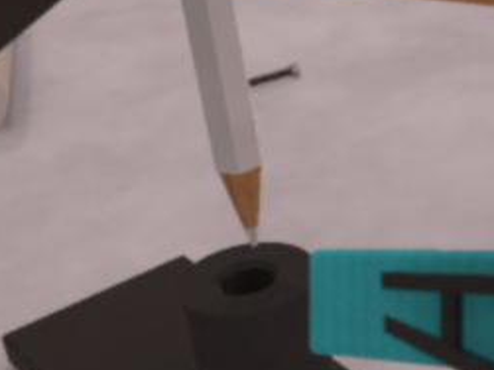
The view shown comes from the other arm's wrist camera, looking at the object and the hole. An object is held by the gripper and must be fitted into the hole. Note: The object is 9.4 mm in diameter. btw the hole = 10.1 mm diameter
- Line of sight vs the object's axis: 62°
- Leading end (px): [254, 245]
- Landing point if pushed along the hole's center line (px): [258, 266]
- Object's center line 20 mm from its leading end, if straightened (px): [234, 144]
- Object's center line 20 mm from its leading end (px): [235, 144]
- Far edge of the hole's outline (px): [244, 263]
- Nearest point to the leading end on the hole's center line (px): [242, 255]

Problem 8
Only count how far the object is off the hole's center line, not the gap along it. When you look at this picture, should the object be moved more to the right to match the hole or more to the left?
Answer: left

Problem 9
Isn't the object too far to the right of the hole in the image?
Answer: Yes

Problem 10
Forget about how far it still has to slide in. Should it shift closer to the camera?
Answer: Yes

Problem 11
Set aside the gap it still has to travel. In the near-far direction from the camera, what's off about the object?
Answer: It's too far from the camera.
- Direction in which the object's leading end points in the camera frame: [0.14, 0.87, 0.47]
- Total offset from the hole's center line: 3.9 mm
